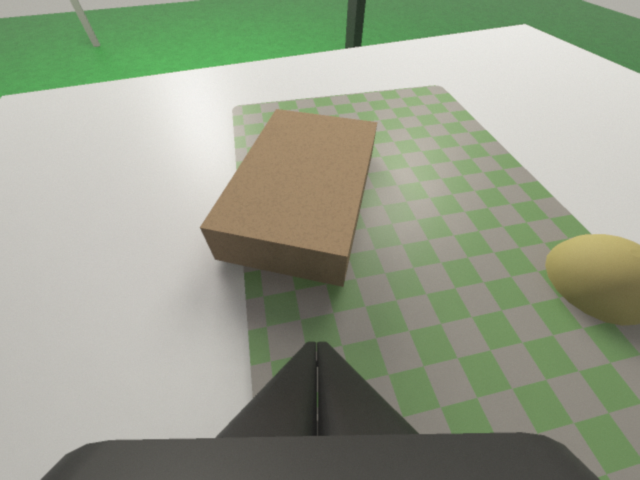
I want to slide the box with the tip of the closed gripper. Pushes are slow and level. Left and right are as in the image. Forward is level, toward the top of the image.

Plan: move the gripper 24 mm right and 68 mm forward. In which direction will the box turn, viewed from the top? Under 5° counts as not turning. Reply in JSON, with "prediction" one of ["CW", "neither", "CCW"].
{"prediction": "CCW"}

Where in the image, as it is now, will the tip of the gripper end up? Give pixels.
(354, 240)

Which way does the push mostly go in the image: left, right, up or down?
up

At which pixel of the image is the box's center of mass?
(304, 183)

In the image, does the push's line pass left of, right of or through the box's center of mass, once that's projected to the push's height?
Right of it

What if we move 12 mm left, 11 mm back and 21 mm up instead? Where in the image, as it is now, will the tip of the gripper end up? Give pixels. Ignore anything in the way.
(289, 353)

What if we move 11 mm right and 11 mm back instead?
(339, 368)
